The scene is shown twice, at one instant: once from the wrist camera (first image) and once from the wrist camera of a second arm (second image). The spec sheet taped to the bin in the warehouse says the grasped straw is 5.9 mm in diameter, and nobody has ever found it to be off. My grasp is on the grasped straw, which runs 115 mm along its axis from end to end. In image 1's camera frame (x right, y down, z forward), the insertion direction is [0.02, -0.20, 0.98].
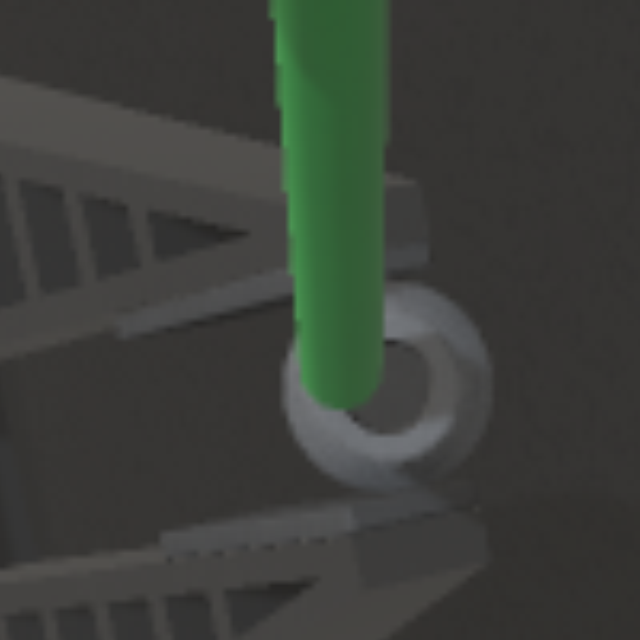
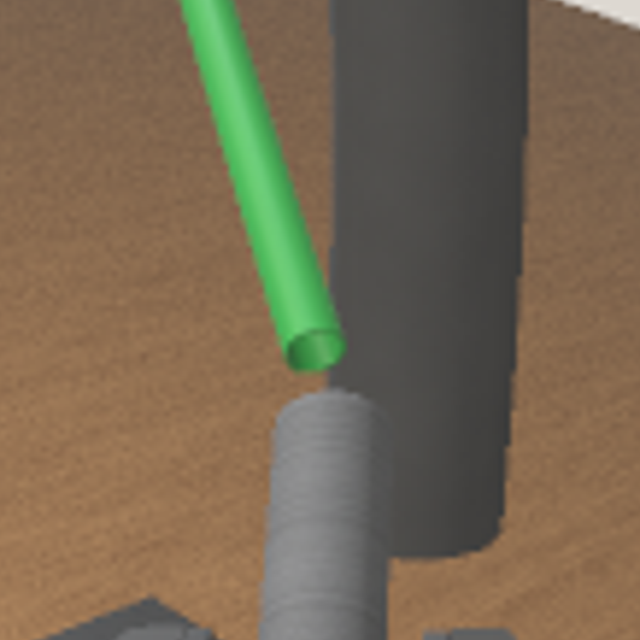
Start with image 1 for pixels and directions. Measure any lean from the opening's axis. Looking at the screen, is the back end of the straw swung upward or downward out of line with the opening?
upward

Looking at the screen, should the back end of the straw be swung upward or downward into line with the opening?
downward

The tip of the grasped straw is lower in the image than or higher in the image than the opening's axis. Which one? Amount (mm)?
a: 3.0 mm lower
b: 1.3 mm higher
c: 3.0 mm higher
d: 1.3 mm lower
b
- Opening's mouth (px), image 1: (388, 387)
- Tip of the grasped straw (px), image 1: (341, 369)
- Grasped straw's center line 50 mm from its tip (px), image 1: (333, 109)
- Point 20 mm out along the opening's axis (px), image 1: (388, 388)
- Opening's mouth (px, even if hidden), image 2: (334, 425)
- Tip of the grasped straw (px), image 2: (315, 351)
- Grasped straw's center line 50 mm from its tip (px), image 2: (219, 42)
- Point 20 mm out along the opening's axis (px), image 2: (343, 266)
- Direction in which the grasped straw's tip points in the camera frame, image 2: [0.27, 0.75, -0.61]
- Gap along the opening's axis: 6.4 mm
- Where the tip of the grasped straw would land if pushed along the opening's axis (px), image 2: (311, 405)
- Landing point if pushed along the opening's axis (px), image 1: (342, 369)

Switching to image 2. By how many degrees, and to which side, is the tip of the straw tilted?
15° to the right
